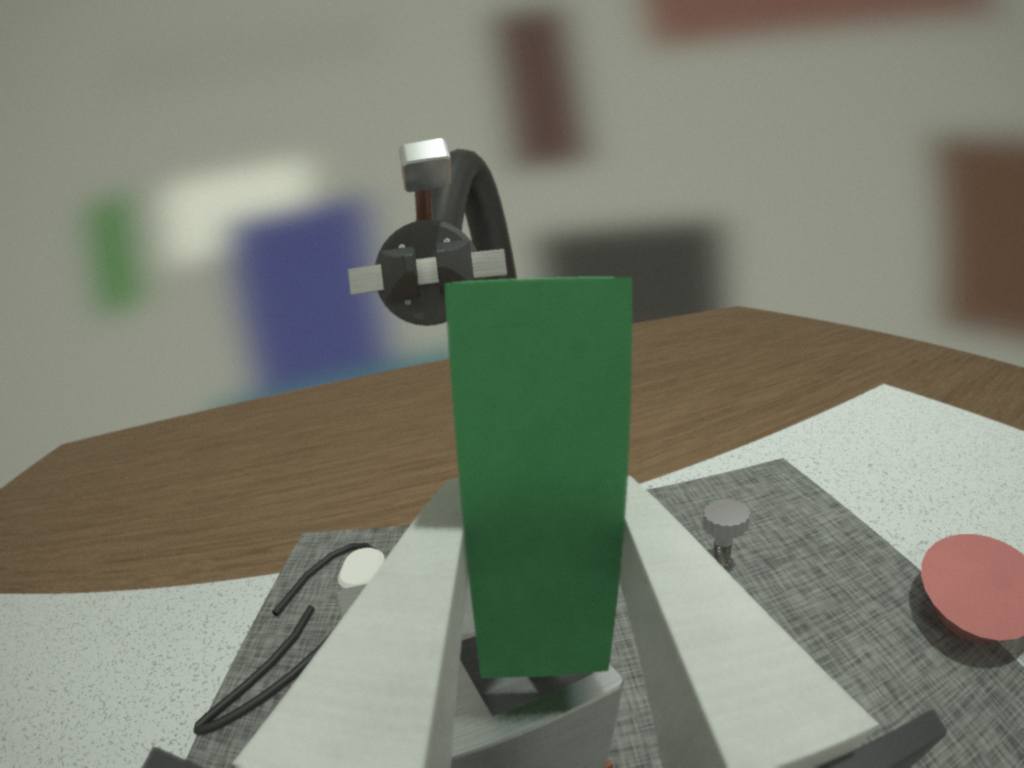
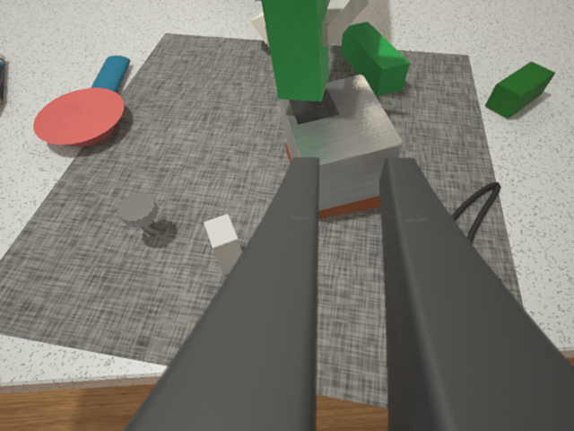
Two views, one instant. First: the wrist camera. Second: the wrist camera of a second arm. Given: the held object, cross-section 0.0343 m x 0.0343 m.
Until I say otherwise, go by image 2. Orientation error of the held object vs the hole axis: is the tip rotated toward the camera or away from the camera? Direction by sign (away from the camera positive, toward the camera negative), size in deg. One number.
1
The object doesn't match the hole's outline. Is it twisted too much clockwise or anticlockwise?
clockwise
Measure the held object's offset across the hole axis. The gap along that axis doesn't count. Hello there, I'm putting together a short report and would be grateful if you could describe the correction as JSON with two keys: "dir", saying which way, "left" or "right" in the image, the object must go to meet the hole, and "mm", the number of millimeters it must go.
{"dir": "right", "mm": 6.0}
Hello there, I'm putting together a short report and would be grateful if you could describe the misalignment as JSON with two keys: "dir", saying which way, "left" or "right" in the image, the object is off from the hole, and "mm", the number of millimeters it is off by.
{"dir": "left", "mm": 6.0}
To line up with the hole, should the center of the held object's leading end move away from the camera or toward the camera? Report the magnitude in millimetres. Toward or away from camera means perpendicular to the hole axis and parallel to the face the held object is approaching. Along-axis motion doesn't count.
Toward, 5.4 mm
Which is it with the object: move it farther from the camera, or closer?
Move it closer to the camera, 5.4 mm.
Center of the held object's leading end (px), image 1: (541, 633)
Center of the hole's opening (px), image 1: (519, 660)
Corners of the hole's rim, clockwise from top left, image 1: (451, 643), (540, 612), (593, 673), (492, 716)
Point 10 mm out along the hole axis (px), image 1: (518, 640)
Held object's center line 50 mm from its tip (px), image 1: (540, 488)
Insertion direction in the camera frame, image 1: [0.04, 0.97, 0.24]
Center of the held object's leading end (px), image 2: (304, 86)
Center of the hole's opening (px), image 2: (313, 106)
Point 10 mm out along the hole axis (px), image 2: (312, 96)
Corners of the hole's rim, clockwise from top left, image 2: (288, 98), (327, 89), (339, 114), (297, 124)
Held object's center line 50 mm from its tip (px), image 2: (297, 23)
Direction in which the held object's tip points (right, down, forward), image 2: [0.12, 0.55, 0.83]
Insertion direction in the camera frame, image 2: [0.11, 0.56, 0.82]
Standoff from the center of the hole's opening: 16.5 mm
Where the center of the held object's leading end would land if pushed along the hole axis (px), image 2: (305, 102)
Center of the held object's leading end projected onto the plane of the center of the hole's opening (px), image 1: (542, 667)
